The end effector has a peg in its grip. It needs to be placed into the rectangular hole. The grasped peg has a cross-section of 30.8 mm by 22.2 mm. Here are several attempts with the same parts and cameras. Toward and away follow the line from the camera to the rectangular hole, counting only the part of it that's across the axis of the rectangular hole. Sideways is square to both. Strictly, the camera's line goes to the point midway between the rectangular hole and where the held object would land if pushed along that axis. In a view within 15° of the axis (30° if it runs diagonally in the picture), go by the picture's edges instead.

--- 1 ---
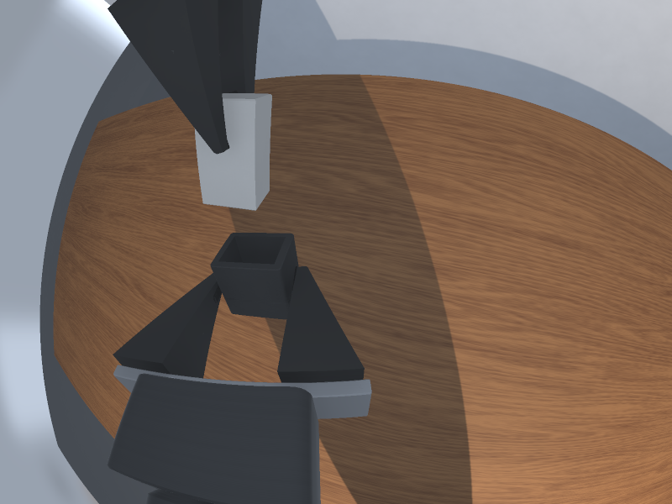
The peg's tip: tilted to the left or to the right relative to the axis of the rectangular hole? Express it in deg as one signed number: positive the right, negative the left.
-8
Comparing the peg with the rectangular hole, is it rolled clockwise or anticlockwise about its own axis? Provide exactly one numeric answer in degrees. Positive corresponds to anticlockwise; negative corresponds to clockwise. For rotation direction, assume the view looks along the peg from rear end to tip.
0
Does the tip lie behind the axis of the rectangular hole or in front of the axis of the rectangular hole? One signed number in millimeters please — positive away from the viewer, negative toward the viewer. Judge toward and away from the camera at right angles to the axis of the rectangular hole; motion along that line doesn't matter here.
17.9

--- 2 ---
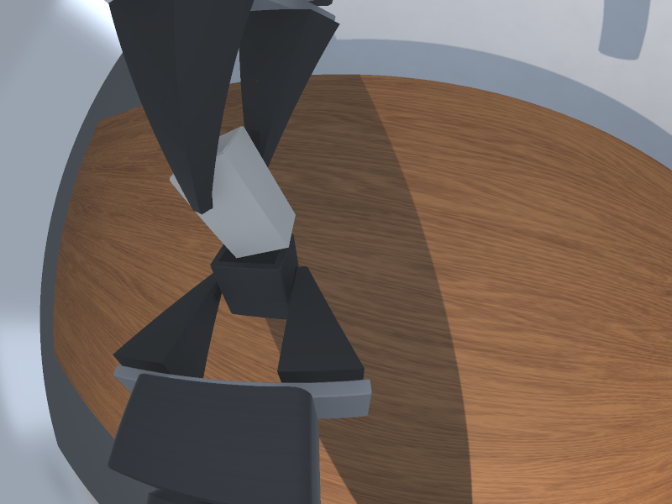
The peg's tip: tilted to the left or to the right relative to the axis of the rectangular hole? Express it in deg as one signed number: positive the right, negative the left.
20
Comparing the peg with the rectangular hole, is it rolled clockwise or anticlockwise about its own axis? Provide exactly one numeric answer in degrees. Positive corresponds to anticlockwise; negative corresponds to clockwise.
1

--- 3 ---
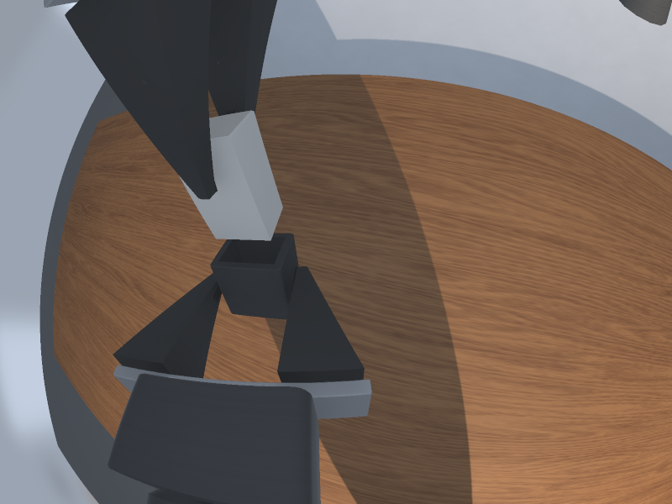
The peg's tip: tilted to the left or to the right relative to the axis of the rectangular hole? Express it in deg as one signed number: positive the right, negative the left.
9
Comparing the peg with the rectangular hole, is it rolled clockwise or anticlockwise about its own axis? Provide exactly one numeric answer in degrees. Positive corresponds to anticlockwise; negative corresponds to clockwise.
-3
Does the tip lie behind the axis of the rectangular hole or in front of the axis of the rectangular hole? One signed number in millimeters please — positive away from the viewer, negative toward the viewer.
0.7

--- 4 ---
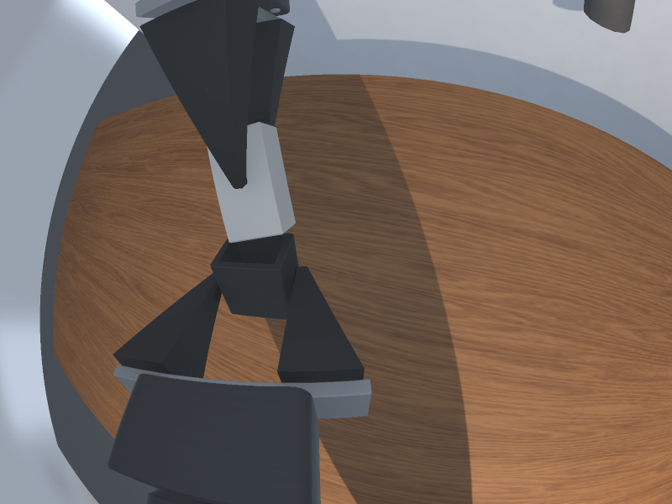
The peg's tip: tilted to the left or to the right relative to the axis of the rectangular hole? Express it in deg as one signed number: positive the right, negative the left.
0
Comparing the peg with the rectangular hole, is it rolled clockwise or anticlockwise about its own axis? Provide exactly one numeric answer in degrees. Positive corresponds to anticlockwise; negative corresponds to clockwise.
0
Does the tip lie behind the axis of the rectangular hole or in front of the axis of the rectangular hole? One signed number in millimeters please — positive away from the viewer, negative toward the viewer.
2.4

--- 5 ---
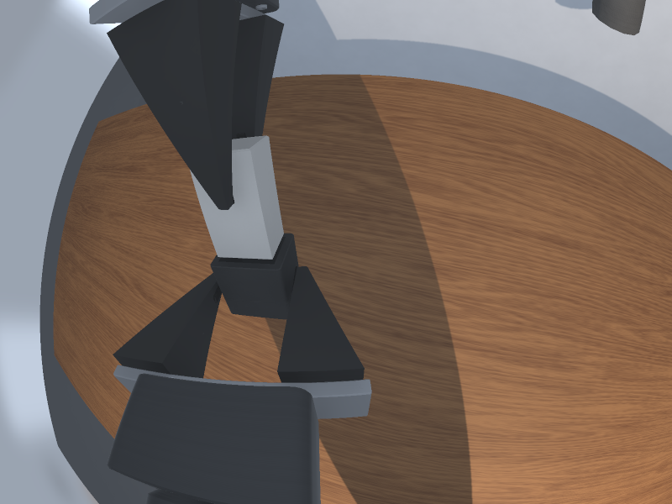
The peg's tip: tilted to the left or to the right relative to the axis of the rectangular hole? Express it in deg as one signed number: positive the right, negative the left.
0
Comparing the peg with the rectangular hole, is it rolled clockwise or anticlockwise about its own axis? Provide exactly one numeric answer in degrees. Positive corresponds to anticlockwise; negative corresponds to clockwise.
0
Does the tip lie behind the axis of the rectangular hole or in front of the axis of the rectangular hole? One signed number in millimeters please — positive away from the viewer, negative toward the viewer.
0.0

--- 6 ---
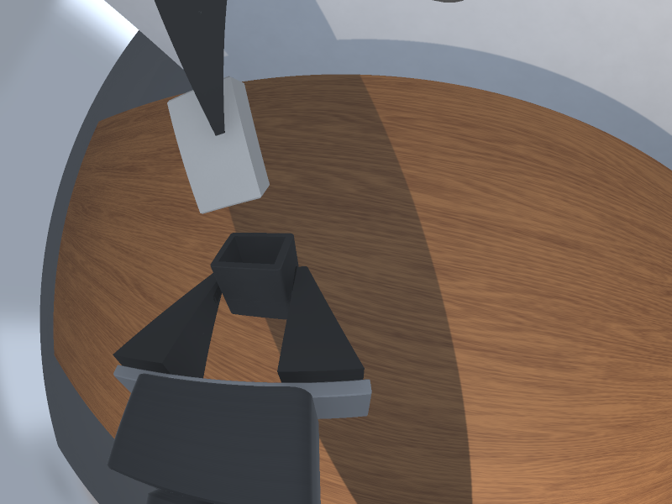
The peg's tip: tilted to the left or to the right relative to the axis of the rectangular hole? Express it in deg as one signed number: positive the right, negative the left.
4
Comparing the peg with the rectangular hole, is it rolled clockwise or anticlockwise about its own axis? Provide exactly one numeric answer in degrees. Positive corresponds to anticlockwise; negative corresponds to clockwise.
11
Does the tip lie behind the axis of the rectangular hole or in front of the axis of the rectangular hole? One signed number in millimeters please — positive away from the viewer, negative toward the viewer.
1.5

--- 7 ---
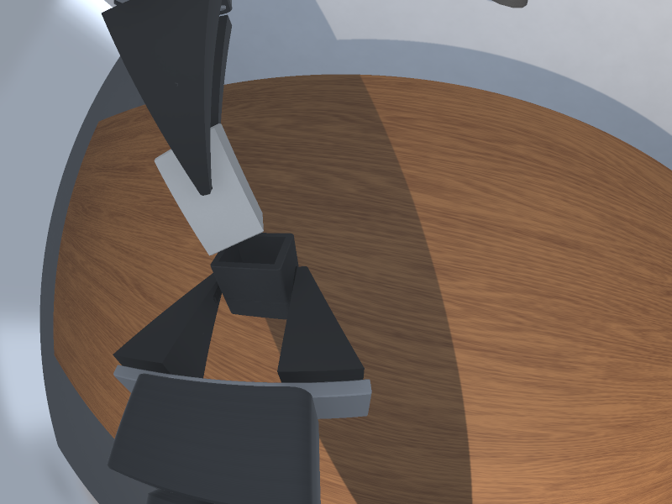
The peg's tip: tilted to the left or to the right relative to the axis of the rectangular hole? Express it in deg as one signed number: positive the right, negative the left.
13
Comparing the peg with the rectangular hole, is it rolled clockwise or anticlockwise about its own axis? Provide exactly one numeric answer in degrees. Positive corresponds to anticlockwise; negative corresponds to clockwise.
22
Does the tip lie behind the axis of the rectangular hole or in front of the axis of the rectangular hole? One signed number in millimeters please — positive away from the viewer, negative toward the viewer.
3.5

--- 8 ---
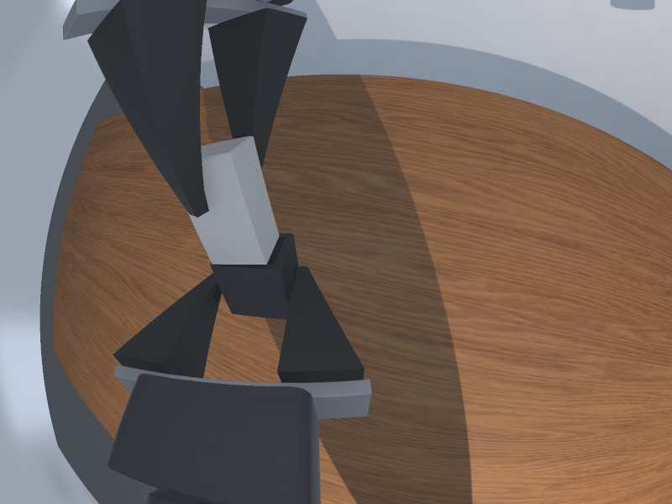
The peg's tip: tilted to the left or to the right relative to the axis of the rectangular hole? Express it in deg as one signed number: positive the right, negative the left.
4
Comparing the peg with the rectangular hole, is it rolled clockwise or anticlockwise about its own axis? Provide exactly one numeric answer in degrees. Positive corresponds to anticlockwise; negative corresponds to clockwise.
-1
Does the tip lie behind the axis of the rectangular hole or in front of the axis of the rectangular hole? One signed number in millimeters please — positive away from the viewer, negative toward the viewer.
-4.7
